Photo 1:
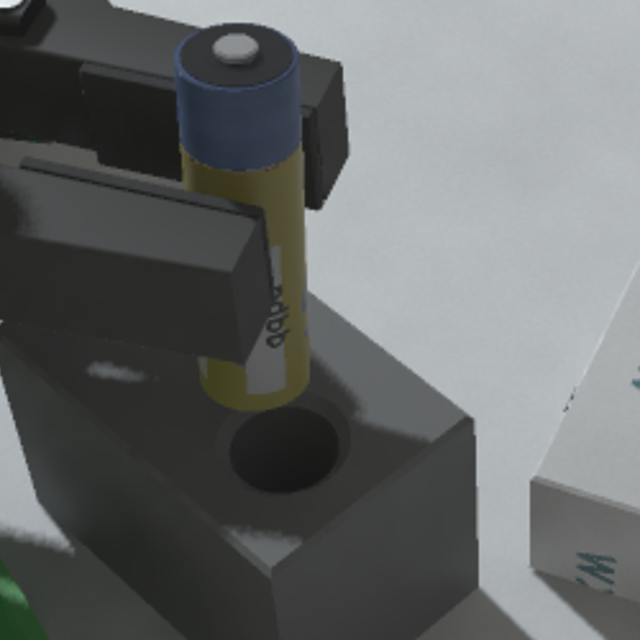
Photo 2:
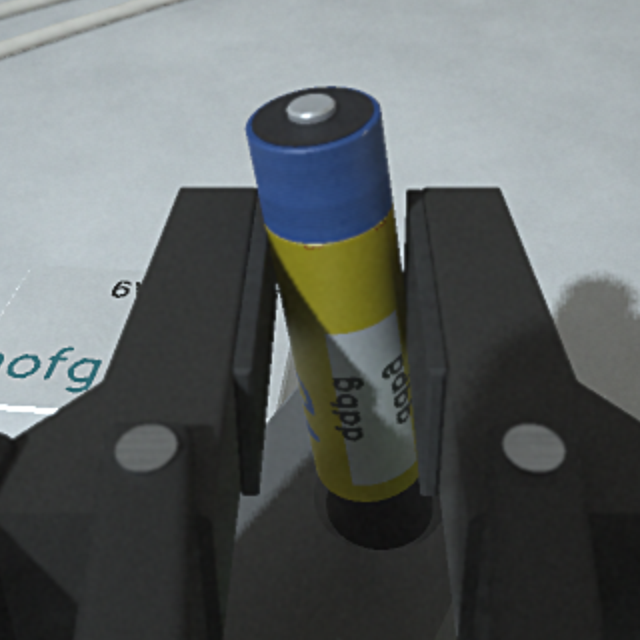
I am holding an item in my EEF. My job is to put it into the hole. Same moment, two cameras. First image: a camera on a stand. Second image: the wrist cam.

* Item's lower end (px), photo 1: (255, 375)
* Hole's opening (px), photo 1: (283, 441)
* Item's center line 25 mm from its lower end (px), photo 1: (246, 225)
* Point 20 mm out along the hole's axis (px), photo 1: (269, 343)
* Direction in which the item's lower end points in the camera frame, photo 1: [-0.06, 0.74, 0.67]
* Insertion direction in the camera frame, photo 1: [-0.02, 0.65, 0.76]
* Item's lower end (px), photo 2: (371, 457)
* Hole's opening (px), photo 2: (379, 494)
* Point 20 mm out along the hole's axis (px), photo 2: (383, 384)
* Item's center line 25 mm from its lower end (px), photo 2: (344, 304)
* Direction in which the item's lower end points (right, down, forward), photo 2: [0.14, 0.88, 0.46]
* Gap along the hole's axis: 10.9 mm
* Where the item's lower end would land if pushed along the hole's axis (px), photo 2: (369, 516)
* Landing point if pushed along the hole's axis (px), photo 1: (263, 427)

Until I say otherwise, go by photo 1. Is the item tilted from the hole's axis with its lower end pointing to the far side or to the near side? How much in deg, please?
Near side, 7°

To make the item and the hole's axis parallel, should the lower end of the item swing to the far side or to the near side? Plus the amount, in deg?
Far side, 7°

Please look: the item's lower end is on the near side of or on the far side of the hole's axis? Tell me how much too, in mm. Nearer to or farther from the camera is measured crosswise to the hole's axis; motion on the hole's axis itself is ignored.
Far side, 2.9 mm

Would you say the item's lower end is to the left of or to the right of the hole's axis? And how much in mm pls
Left, 2.4 mm

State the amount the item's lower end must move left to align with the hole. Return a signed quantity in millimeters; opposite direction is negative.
-2.4

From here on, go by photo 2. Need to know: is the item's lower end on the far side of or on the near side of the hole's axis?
Near side

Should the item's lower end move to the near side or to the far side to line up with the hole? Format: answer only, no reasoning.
Far side
